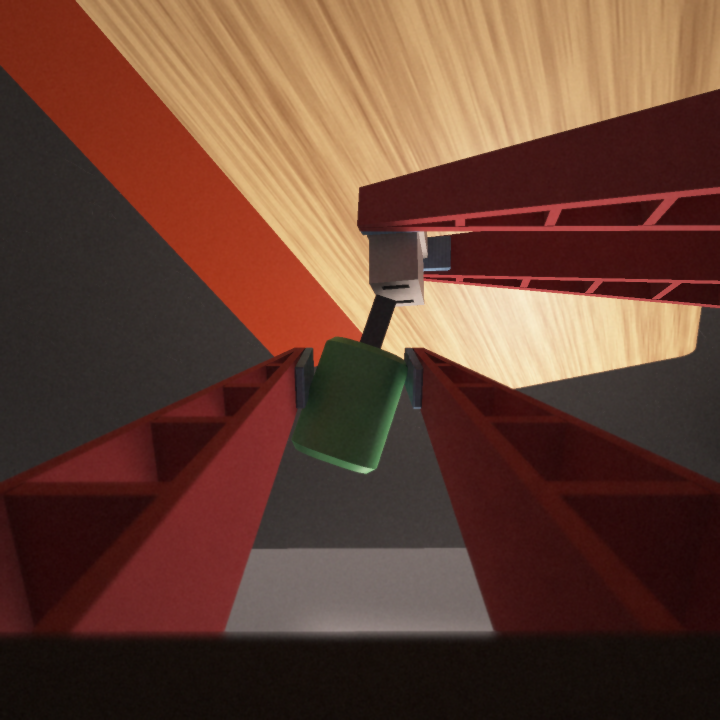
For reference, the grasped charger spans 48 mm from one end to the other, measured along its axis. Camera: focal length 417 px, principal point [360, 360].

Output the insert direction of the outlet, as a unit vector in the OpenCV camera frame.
[0.00, -0.98, 0.19]
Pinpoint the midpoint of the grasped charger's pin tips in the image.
[385, 303]
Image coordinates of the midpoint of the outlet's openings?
[398, 294]
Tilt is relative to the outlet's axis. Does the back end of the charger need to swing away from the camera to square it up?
No
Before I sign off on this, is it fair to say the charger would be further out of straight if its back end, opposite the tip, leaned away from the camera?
Yes
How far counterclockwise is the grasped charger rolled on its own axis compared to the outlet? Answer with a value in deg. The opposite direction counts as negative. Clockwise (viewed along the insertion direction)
-14
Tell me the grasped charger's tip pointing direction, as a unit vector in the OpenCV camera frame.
[0.32, -0.94, 0.13]
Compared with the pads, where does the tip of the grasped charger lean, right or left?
Right
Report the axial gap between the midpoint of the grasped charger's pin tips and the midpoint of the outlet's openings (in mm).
1.4
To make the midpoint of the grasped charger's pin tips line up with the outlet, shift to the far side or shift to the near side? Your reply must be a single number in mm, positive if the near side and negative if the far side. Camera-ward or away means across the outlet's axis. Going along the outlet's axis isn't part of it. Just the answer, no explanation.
3.5
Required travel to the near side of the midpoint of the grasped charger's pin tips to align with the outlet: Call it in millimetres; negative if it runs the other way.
3.5
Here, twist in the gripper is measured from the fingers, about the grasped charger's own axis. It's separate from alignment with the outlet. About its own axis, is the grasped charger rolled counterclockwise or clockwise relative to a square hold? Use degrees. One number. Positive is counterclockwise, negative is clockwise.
0
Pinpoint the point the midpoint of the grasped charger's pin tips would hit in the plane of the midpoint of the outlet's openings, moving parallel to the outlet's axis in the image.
[385, 299]
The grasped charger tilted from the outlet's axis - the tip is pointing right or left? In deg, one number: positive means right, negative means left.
19
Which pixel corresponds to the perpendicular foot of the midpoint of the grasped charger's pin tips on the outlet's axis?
[398, 299]
